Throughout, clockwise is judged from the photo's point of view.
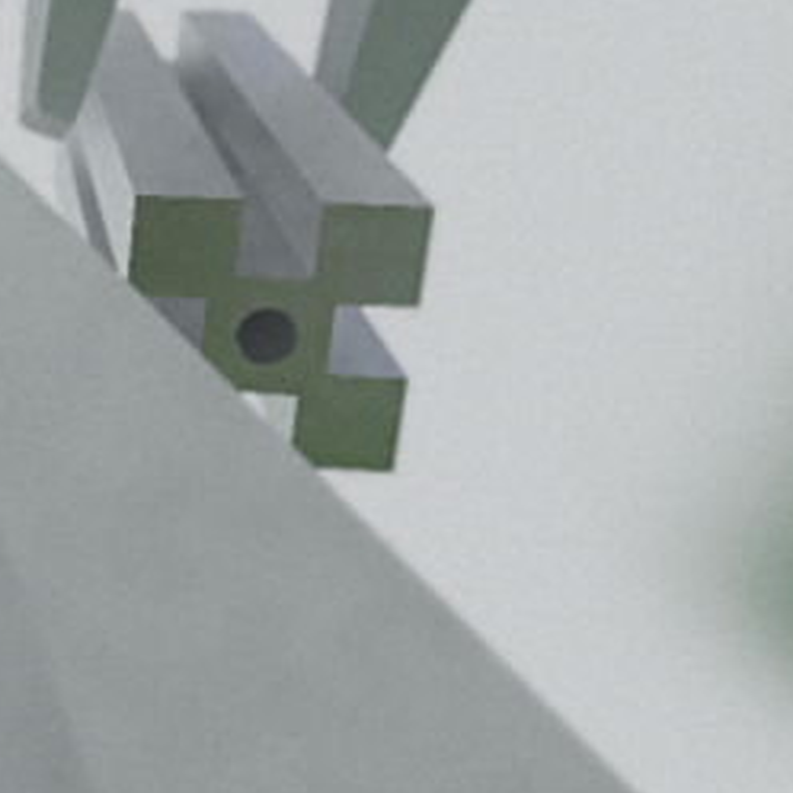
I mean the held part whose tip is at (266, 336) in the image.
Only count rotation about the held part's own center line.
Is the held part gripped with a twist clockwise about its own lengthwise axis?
No

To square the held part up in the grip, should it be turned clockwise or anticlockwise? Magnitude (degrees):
19.5° clockwise
